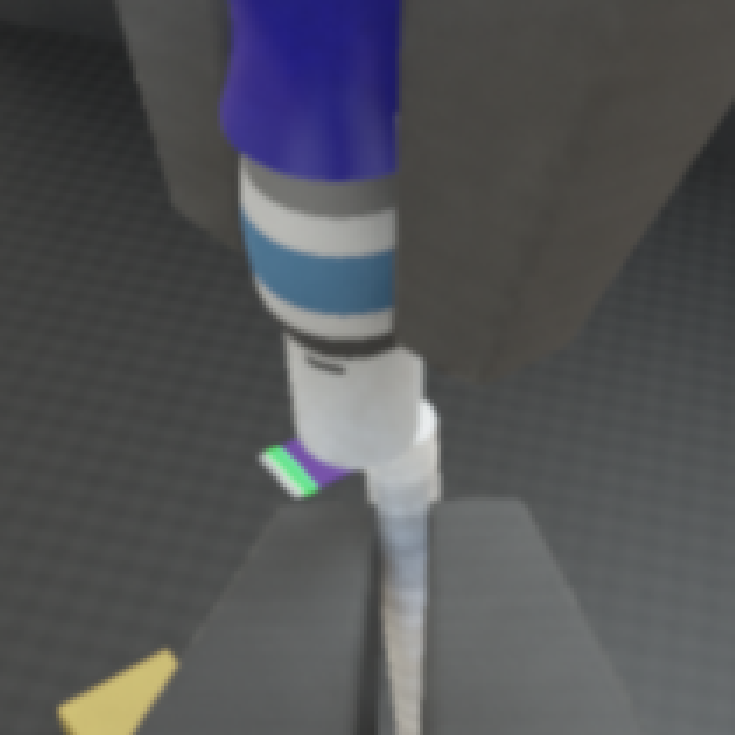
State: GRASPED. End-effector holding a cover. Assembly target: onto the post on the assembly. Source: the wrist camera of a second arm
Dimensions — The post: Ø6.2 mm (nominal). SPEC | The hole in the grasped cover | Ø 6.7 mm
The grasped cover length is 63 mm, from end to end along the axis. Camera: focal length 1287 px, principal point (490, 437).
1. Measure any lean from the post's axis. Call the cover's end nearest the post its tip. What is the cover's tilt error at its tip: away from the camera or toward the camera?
The tip is off by 3.9° away from the camera.
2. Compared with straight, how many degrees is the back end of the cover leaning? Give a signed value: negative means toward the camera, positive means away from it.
-3.9°
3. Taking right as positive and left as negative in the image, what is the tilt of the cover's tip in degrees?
-2.3°
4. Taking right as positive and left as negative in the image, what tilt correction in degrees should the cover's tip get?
2.3°
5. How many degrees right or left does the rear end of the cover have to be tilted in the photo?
2.3° left.
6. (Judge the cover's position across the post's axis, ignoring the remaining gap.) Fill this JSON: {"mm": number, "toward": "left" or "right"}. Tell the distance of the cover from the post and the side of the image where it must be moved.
{"mm": 3.2, "toward": "right"}
